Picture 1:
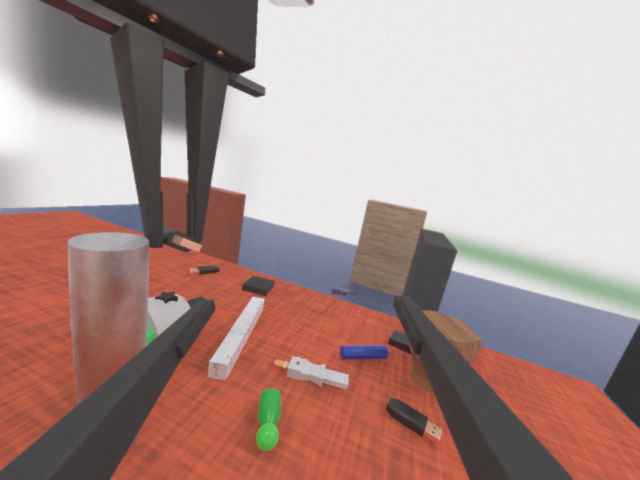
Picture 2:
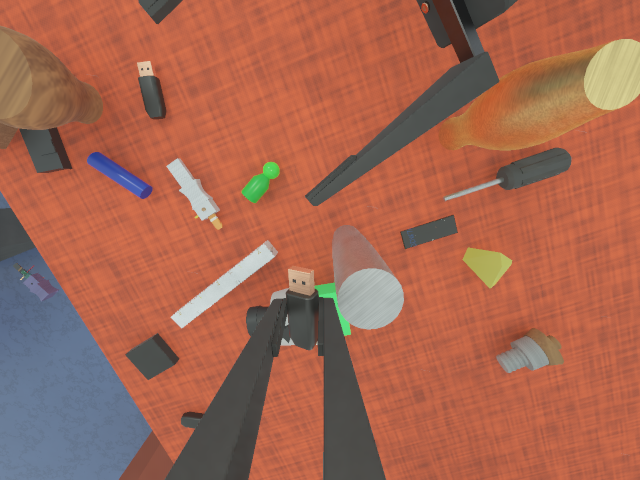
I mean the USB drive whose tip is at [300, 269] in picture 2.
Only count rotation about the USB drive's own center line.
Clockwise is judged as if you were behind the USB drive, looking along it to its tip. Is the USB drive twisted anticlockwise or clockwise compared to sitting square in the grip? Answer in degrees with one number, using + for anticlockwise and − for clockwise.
26
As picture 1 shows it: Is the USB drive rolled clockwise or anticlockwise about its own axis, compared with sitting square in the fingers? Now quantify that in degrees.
26° clockwise
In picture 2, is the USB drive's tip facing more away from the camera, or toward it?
Toward
